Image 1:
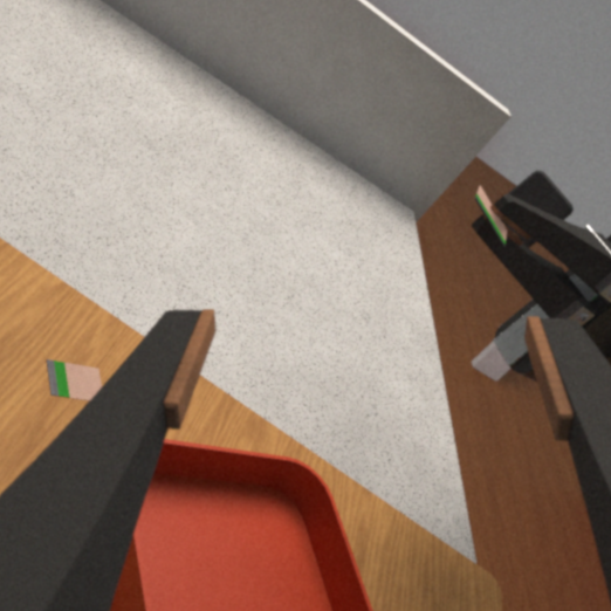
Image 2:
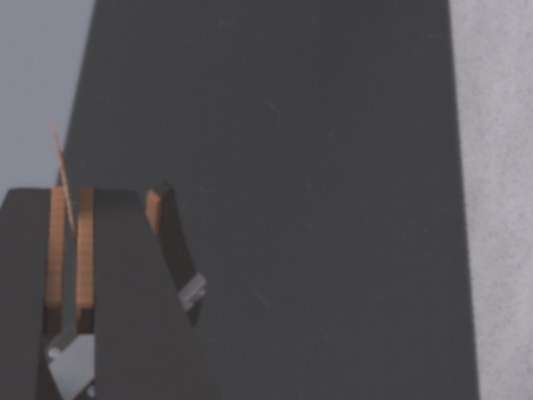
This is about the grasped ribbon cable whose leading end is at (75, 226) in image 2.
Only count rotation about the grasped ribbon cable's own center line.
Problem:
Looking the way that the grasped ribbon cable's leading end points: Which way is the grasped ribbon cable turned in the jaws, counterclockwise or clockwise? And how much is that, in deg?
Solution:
counterclockwise, 12°
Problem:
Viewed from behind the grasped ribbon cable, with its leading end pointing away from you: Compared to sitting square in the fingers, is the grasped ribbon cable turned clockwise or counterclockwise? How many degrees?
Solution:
counterclockwise, 12°
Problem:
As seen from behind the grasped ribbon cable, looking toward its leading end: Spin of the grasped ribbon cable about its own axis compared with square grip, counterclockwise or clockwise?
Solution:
counterclockwise
